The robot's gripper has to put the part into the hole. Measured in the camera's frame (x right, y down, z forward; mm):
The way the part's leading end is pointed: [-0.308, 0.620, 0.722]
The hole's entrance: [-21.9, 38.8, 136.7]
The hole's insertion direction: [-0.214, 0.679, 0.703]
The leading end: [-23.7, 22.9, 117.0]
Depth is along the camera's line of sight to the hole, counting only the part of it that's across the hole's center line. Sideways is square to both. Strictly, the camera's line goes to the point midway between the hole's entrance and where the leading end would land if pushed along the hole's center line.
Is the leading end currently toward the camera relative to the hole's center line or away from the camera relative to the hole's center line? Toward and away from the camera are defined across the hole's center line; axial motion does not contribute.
Toward
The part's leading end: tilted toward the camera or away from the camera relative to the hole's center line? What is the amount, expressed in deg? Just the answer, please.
Away, 3 deg
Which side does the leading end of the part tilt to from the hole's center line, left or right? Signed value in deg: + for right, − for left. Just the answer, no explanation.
-6
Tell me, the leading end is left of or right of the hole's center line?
Left
